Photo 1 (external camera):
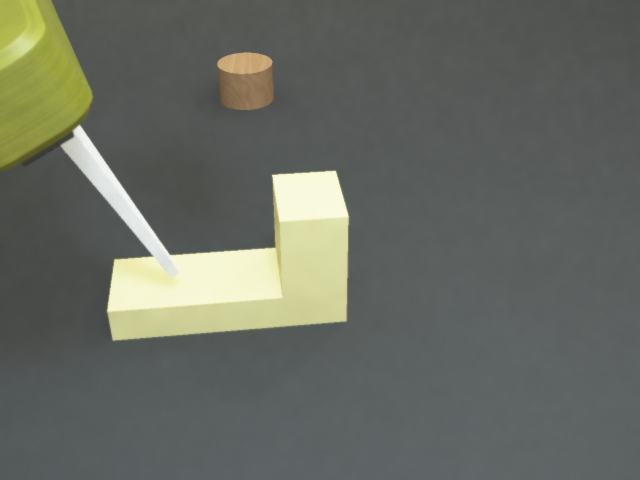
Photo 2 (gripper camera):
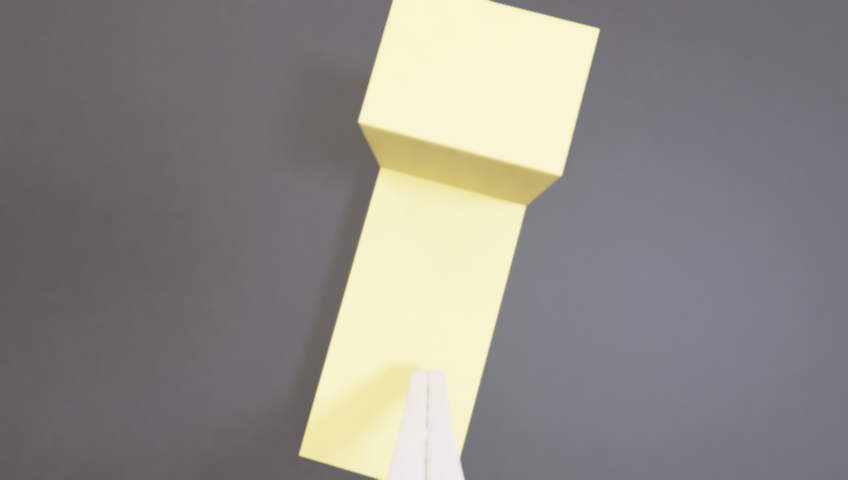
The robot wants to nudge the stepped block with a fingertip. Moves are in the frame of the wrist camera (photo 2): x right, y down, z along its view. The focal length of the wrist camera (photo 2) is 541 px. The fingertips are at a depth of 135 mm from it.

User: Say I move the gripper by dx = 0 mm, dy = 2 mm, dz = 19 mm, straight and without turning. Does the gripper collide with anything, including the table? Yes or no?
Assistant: Yes
